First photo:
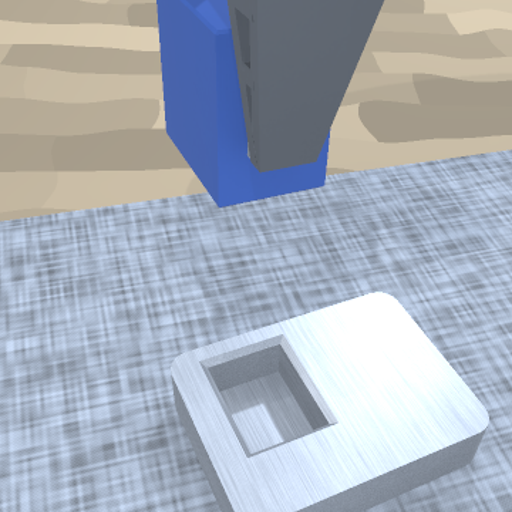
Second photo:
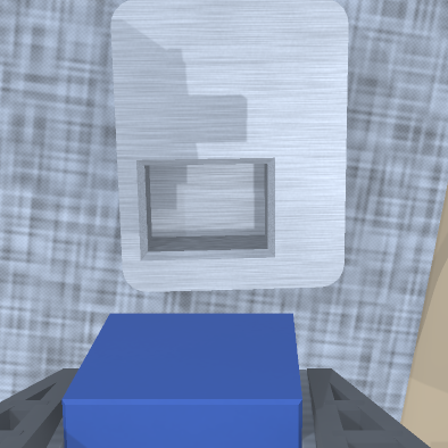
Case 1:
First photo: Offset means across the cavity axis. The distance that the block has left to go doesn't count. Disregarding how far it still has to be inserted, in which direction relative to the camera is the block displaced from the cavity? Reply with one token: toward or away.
toward
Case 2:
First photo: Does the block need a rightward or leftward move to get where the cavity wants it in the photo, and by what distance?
Rightward, 7 mm
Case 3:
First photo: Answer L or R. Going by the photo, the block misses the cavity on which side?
L
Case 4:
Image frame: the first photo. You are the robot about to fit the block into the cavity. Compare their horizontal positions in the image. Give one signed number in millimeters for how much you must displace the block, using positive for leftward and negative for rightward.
-7 mm
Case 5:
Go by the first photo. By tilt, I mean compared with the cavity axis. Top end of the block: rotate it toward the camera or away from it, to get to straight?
Toward
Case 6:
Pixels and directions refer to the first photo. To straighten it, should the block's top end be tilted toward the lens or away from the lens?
Toward the lens, 4 degrees.
